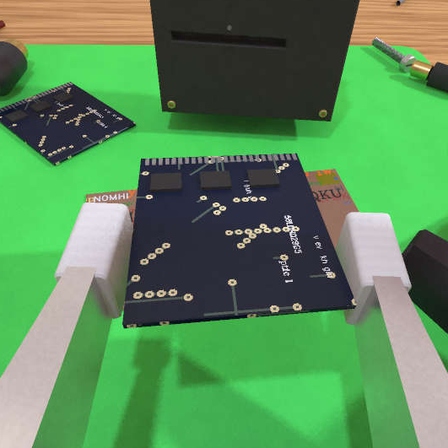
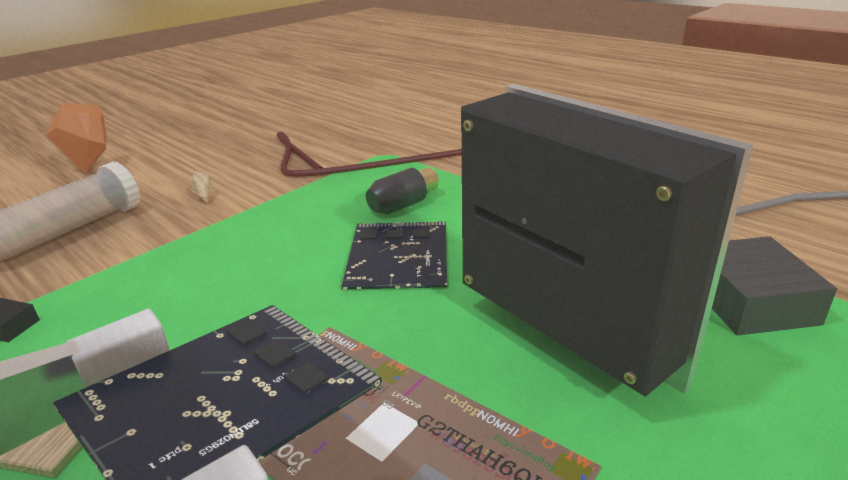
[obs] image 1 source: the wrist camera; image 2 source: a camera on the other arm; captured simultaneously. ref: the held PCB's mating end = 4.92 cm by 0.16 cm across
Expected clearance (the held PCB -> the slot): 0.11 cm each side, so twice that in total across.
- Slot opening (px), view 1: [229, 40]
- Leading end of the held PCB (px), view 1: [220, 157]
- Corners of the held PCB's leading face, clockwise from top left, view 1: [142, 158], [295, 153], [294, 157], [143, 162]
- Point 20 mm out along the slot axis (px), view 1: [227, 60]
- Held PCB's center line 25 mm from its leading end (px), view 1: [227, 207]
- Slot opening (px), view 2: [523, 234]
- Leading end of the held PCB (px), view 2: [322, 340]
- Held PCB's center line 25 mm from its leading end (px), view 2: [244, 381]
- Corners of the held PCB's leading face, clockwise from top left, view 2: [273, 305], [380, 376], [381, 381], [274, 309]
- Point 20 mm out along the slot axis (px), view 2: [483, 254]
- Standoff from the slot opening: 83 mm
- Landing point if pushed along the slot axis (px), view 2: [524, 238]
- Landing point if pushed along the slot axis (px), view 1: [230, 43]

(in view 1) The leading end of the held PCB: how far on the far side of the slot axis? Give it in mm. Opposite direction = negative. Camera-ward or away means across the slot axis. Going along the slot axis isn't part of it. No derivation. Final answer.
2

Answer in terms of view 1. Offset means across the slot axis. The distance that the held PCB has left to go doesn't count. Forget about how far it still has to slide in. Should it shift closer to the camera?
Yes

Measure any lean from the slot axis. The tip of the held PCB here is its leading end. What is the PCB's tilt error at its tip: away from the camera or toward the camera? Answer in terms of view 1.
The tip is off by 5.9° away from the camera.

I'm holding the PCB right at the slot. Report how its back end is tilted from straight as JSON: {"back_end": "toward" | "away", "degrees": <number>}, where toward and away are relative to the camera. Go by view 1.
{"back_end": "toward", "degrees": 5.9}

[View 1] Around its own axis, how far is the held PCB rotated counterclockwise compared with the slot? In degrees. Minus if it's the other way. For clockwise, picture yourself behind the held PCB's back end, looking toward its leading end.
0.9

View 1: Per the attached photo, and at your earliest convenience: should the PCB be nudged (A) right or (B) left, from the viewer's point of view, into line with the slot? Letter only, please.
B

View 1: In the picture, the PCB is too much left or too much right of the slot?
Too much right

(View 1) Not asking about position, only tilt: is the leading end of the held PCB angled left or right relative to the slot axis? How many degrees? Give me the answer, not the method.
7.1° left

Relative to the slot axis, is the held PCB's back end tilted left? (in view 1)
No

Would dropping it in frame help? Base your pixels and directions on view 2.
No

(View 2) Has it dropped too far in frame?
Yes
